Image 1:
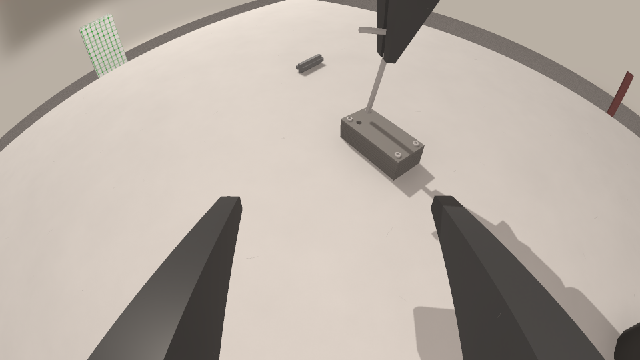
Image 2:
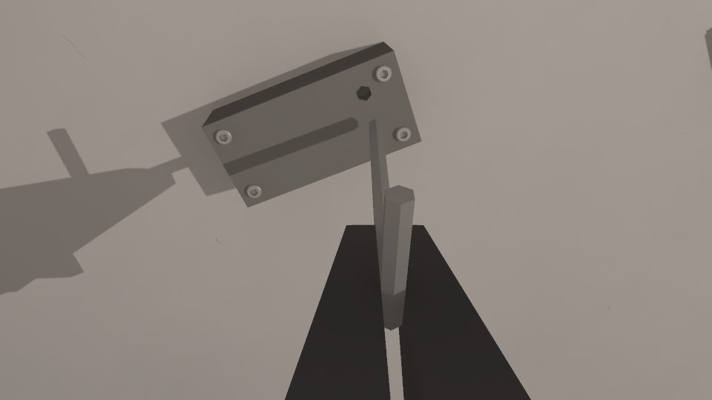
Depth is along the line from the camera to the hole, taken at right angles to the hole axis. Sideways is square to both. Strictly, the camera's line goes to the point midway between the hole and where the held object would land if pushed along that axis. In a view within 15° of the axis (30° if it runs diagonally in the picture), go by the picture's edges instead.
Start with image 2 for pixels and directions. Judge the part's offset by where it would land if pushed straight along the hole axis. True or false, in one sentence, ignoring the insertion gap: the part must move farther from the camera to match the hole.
False, it must not move farther from the camera.
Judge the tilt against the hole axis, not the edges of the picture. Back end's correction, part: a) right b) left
a
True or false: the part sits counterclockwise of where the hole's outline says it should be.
False.
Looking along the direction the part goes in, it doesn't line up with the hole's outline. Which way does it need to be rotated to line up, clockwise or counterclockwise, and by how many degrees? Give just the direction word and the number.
counterclockwise 20
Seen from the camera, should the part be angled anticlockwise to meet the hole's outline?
Yes
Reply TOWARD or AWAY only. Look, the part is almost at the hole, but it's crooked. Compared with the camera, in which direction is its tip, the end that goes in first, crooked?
TOWARD
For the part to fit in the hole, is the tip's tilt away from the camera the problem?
No
